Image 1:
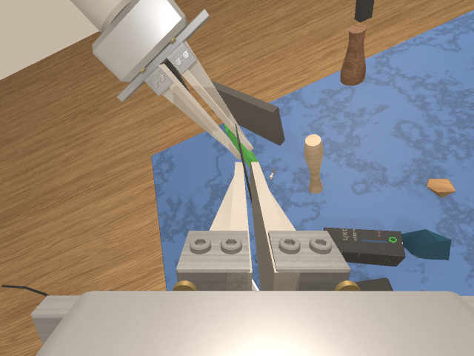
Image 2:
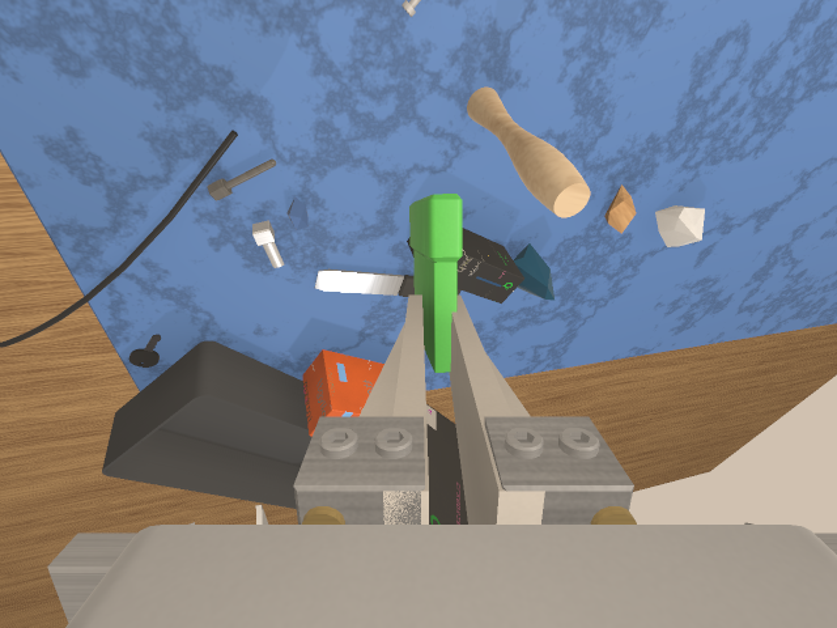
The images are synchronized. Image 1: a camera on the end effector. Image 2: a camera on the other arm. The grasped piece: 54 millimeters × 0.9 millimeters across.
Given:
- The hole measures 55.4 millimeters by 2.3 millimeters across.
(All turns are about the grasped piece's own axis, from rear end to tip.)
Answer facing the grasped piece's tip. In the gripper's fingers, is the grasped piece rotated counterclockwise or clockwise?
clockwise
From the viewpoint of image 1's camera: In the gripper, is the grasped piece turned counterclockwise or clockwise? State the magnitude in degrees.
counterclockwise, 13°
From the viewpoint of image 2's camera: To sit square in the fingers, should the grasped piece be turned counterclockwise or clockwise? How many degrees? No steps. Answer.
counterclockwise, 13°
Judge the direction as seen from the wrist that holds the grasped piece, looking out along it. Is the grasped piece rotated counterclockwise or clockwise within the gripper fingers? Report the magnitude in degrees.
counterclockwise, 13°
